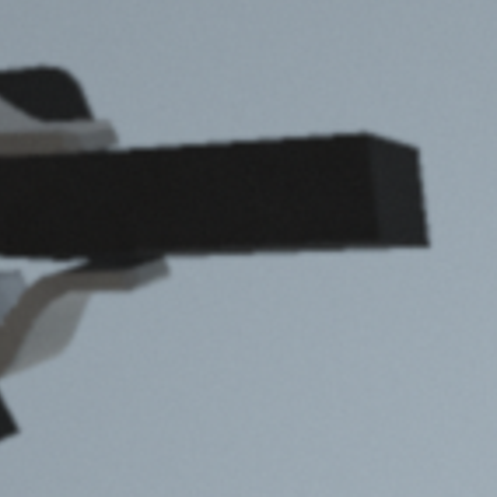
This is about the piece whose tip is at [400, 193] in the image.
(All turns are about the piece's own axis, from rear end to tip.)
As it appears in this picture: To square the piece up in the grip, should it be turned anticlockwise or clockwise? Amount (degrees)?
16° anticlockwise
